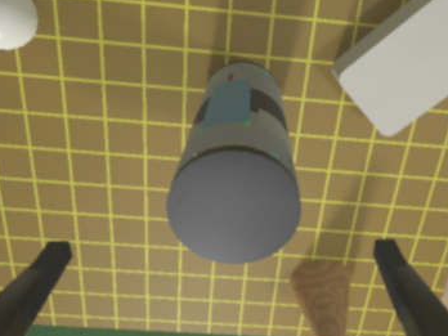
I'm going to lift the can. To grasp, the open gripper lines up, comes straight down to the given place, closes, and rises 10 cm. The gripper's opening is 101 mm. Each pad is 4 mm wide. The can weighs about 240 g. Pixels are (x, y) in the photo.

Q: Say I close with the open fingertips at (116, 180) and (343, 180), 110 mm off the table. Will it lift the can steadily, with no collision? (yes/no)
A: yes
